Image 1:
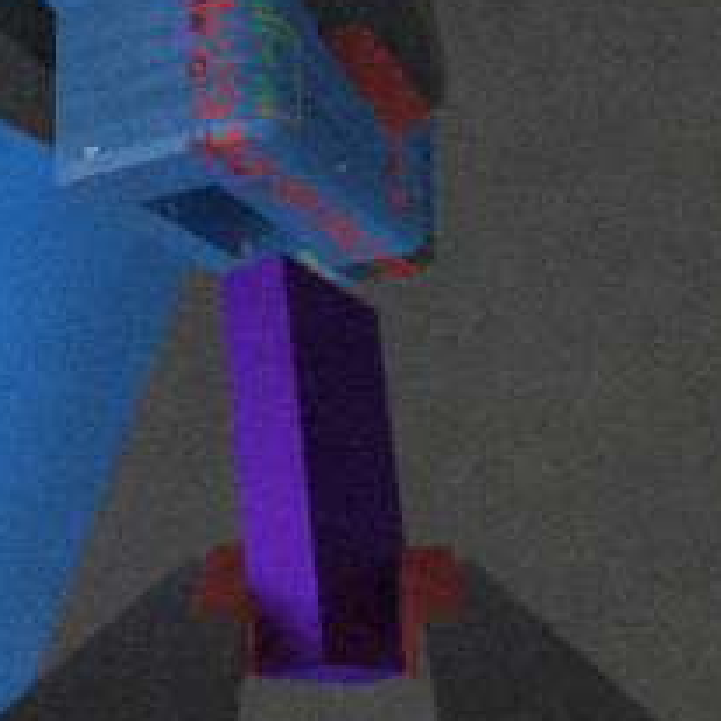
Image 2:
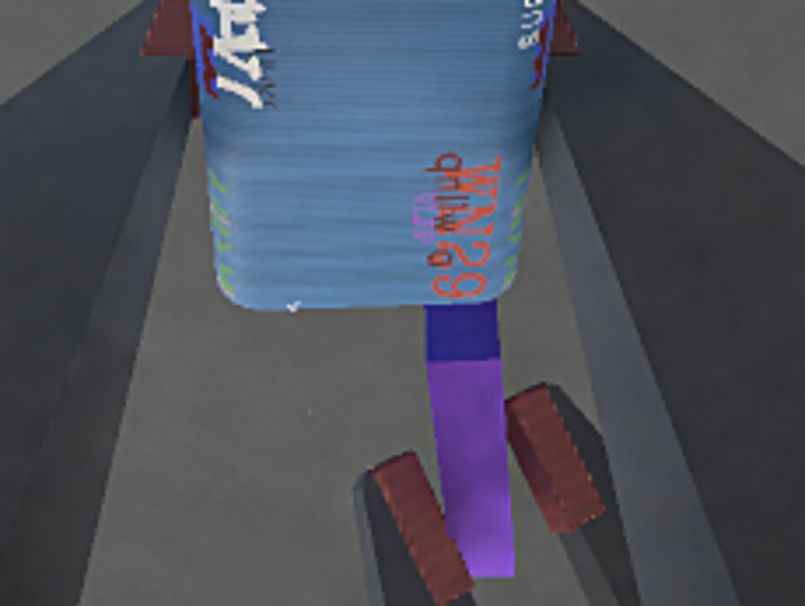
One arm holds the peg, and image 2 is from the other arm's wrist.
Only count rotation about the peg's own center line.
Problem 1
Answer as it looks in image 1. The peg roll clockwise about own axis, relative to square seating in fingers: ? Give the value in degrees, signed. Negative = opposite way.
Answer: -32

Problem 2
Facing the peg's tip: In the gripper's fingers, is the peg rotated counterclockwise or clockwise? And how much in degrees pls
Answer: 32° clockwise
